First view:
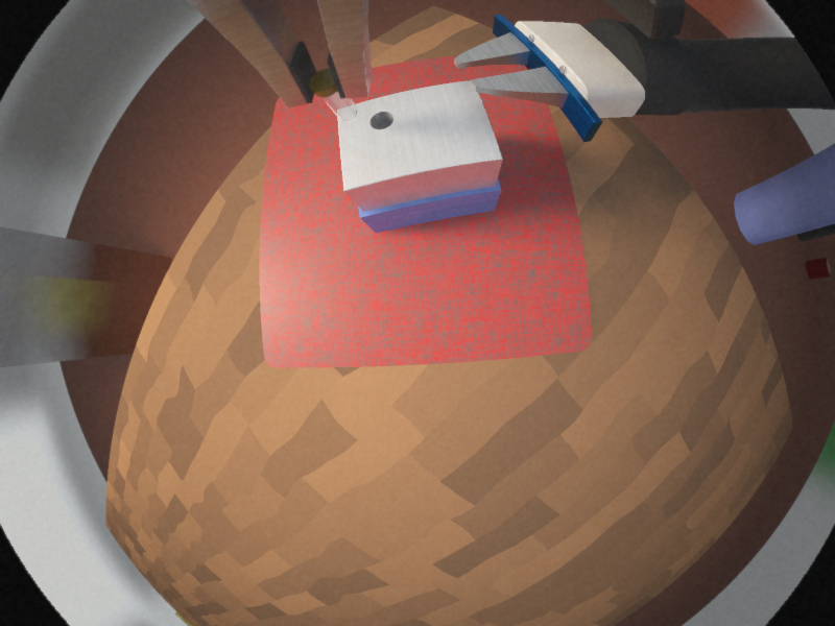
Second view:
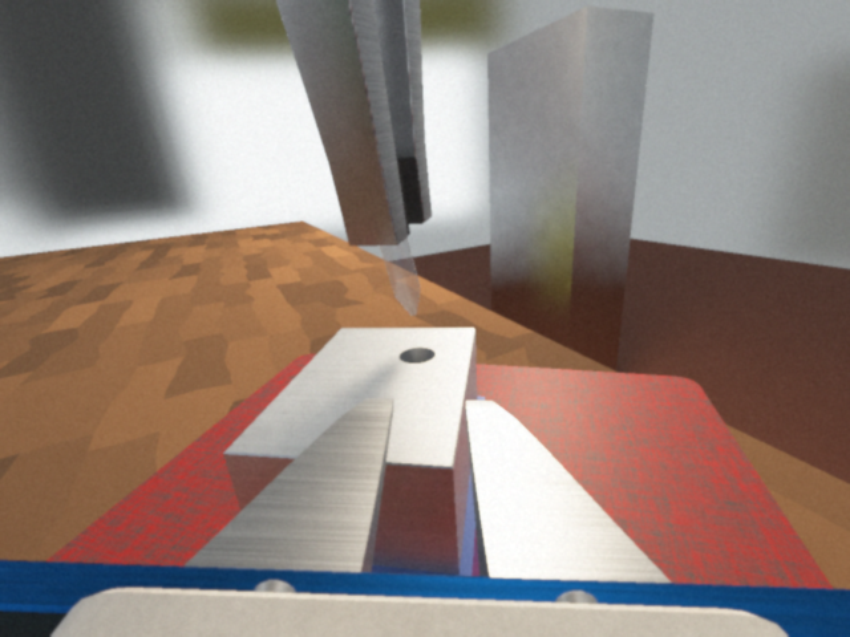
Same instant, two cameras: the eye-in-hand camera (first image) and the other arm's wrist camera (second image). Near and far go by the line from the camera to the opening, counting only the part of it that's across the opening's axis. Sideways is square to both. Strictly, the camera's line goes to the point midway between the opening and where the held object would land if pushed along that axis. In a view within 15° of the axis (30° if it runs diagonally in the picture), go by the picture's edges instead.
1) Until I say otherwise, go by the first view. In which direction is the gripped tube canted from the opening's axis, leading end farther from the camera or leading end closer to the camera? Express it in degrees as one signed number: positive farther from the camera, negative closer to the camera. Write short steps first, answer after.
If it were straight, the gripped tube would be seen about 43° from end-on
It's seen about 33° from end-on
Its back end leans 43 - 33 = 10° closer to the camera, so its leading end points farther from the camera
=> 10

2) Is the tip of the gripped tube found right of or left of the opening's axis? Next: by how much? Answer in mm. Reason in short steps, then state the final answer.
Leading end at (352, 119), opening at (381, 120)
Gap along the axis ≈ 11.0 mm
Pushed straight in, it lands at (359, 130)
Its miss has a component of 24.9 px left
Scale that way ≈ 1.8 px/mm
Offset = 24.9 / 1.8 = 13.8 mm
=> 13.8 mm left
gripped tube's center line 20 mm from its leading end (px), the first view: (340, 102)
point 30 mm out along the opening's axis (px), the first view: (366, 85)
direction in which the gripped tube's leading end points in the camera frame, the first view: [0.10, -0.18, 0.98]
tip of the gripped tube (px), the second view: (413, 314)
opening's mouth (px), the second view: (417, 355)
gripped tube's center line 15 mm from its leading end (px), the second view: (403, 277)
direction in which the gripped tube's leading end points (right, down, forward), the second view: [0.25, 0.92, 0.31]
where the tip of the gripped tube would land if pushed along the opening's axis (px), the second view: (416, 340)

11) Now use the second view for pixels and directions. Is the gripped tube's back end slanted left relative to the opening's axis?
yes

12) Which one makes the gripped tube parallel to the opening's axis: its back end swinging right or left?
right

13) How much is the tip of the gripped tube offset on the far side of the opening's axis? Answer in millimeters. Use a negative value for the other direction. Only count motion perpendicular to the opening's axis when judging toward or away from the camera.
13.8

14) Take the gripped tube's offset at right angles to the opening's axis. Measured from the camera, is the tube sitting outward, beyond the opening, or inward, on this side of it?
Outward
